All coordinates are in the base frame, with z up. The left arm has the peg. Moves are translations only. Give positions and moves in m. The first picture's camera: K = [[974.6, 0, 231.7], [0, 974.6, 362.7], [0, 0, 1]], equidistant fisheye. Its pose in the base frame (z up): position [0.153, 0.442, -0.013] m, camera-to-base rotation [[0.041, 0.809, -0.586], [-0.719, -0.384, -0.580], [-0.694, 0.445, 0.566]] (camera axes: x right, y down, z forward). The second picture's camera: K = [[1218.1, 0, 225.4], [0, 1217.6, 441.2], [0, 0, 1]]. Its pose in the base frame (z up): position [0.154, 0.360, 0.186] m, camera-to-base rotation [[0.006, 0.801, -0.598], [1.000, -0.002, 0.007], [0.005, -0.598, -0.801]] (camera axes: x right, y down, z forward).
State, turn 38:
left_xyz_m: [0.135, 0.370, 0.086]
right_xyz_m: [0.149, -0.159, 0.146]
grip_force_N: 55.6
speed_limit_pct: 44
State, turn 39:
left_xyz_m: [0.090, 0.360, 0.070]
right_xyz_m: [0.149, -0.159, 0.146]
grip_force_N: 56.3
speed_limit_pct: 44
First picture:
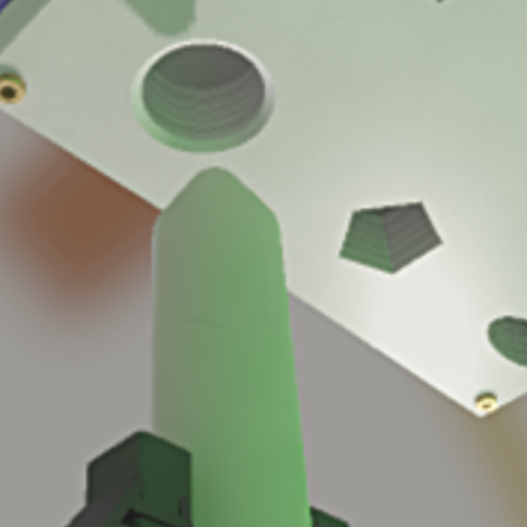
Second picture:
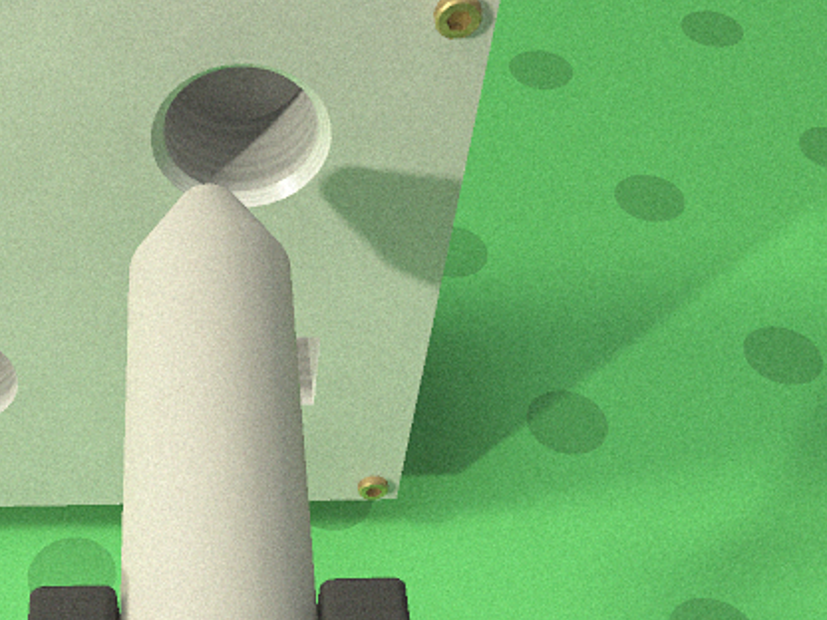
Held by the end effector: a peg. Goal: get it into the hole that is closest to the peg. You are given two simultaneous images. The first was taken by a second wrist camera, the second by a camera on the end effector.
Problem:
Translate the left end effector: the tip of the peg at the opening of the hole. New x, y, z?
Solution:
[0.072, 0.365, 0.067]
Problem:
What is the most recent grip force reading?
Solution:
56.3 N
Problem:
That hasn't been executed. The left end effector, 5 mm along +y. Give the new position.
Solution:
[0.090, 0.365, 0.070]
